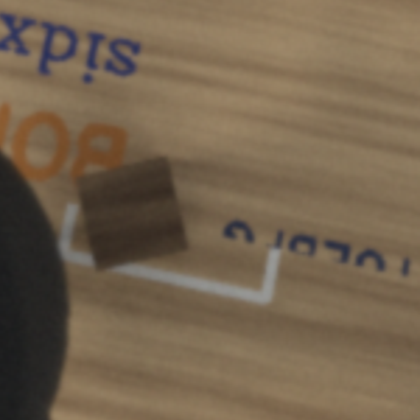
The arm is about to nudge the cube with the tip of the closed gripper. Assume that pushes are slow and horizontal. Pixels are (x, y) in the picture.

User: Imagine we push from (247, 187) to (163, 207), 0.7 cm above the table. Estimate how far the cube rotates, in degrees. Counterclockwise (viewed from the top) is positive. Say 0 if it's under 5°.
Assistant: 0
